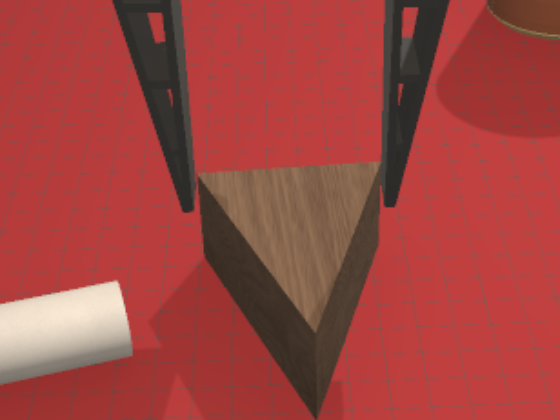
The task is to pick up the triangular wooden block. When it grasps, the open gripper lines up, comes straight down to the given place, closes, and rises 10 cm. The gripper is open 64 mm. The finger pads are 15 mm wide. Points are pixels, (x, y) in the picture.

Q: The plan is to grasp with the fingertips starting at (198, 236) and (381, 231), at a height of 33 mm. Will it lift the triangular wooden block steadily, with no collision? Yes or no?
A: Yes
